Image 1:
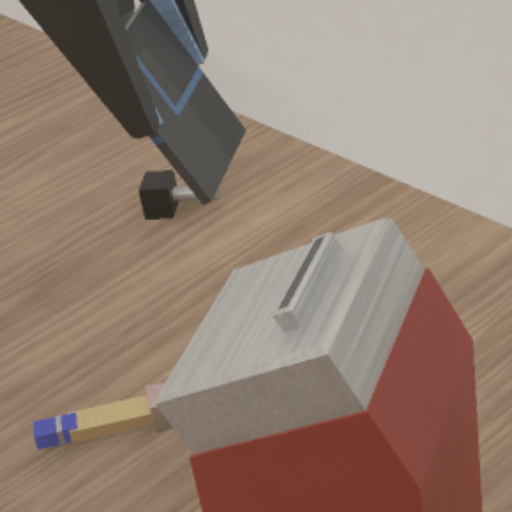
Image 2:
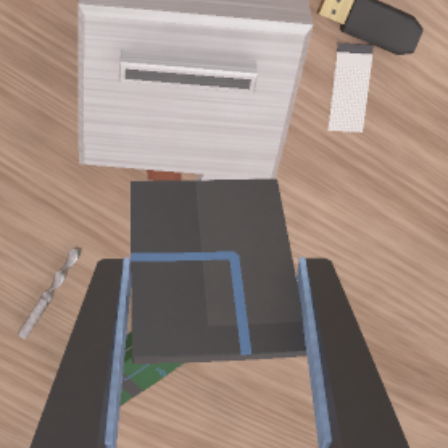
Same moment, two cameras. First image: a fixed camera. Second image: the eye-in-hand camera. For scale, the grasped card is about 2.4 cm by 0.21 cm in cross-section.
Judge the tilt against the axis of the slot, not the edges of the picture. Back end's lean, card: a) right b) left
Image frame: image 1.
b

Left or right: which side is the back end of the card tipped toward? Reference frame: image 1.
Left

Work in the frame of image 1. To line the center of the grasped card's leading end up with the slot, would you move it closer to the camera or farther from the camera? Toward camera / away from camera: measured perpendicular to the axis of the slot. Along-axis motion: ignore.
Farther

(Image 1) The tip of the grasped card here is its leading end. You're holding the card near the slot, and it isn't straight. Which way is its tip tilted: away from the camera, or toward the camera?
away

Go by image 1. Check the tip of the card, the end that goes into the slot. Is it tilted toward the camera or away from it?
Away from it

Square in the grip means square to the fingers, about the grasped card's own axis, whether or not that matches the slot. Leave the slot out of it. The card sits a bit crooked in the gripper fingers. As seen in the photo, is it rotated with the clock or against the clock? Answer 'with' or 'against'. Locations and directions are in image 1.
with

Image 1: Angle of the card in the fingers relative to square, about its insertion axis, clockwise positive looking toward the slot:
+3.2°

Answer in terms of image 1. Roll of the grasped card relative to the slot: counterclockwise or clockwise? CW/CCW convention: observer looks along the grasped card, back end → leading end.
Counterclockwise

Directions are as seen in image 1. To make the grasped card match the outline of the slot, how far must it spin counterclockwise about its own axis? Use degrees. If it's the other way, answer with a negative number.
-2.9
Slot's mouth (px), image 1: (302,271)
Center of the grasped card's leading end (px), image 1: (225,167)
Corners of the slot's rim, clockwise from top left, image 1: (315,238), (325,235), (287,306), (277,309)
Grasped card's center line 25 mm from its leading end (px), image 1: (146,63)
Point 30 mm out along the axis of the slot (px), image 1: (222,150)
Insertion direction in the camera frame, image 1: [0.51, 0.76, 0.40]
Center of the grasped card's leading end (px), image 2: (204,183)
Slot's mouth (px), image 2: (187,79)
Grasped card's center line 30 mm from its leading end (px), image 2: (220,345)
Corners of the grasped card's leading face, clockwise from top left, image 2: (130,179), (277,177), (275,186), (130,188)
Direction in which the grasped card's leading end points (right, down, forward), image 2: [-0.07, -0.63, 0.77]
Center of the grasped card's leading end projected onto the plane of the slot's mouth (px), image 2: (203,77)
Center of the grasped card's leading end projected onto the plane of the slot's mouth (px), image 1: (300,279)

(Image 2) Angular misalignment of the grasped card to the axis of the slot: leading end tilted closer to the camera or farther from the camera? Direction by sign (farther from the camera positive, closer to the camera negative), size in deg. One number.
-1.6

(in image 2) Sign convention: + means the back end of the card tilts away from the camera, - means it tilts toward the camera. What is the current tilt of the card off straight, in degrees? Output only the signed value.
+1.6
